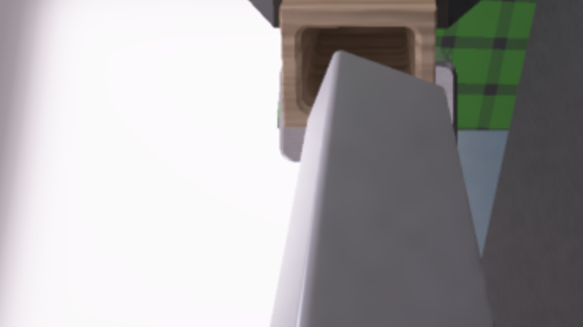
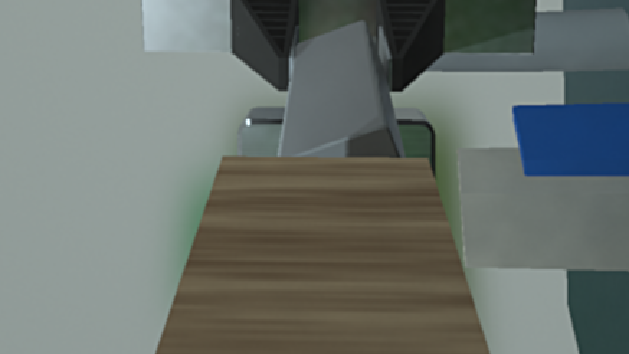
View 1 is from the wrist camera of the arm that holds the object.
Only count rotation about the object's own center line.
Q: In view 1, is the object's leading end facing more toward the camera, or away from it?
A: away
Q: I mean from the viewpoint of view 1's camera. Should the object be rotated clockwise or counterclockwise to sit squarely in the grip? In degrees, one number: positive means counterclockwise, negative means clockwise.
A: 21.0
